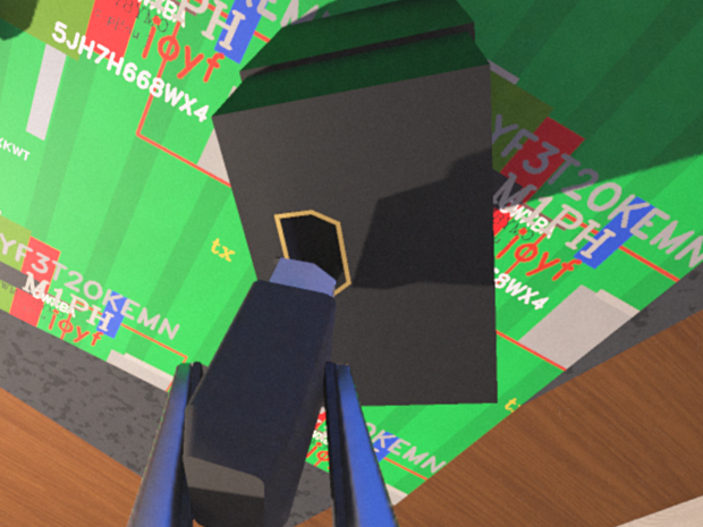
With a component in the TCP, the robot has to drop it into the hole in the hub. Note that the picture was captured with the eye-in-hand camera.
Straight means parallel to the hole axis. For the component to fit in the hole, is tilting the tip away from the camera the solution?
Yes

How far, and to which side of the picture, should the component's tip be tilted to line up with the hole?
7° to the left

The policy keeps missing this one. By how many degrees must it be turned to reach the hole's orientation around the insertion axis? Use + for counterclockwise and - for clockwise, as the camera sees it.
14°

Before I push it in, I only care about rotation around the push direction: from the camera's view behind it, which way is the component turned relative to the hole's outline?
Clockwise

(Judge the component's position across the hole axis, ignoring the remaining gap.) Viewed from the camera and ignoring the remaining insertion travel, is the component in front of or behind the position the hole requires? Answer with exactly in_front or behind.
behind
